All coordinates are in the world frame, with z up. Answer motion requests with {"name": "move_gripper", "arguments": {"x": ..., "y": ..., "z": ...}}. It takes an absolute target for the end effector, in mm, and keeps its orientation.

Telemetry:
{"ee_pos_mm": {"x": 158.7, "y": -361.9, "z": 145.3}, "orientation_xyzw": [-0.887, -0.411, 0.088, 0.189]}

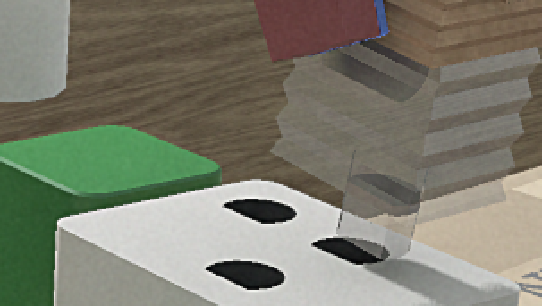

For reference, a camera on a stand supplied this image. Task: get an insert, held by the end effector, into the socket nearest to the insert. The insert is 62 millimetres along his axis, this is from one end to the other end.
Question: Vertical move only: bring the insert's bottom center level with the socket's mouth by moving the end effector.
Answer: {"name": "move_gripper", "arguments": {"x": 158.7, "y": -361.9, "z": 142.1}}
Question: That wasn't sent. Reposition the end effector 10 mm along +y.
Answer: {"name": "move_gripper", "arguments": {"x": 158.7, "y": -351.9, "z": 145.3}}
